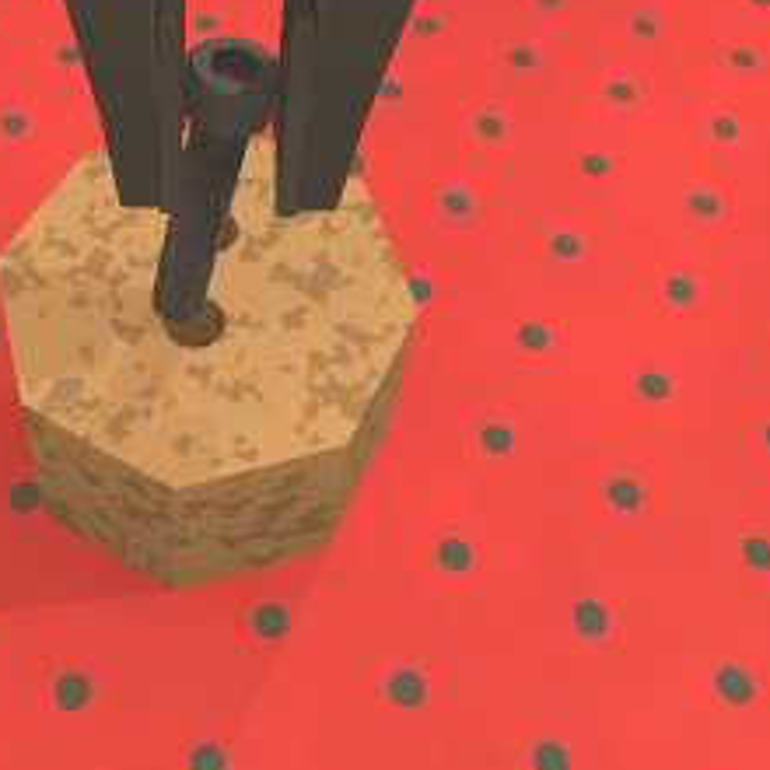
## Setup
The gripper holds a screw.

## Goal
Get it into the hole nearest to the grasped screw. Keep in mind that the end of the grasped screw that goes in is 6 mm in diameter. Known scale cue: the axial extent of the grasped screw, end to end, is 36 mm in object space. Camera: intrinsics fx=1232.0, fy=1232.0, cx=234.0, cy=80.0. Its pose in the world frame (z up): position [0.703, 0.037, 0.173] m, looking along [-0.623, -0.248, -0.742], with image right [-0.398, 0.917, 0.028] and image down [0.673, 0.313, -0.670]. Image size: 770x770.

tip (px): [176, 303]
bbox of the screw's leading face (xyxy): [150, 282, 202, 324]
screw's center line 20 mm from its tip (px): [207, 181]
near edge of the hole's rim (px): [194, 349]
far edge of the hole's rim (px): [194, 294]
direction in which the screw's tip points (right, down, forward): [-0.18, 0.73, 0.66]
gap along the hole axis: 0.0015 m
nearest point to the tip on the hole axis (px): [194, 314]
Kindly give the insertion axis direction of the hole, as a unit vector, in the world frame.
[0.00, 0.00, -1.00]
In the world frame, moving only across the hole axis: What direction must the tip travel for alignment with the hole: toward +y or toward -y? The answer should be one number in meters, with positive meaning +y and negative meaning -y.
+0.0023
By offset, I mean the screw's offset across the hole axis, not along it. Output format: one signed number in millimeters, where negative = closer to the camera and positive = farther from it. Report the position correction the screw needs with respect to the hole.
-1.4
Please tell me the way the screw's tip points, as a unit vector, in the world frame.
[0.15, -0.10, -0.98]
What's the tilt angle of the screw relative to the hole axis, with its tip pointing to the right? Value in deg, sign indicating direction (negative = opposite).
-9
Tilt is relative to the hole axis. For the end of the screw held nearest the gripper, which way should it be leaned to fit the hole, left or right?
left
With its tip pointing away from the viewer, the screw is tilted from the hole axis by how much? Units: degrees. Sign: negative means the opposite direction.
-6
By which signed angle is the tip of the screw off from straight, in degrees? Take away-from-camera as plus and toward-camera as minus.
-6°
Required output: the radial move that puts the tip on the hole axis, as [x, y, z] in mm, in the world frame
[0.5, 2.3, 0.0]
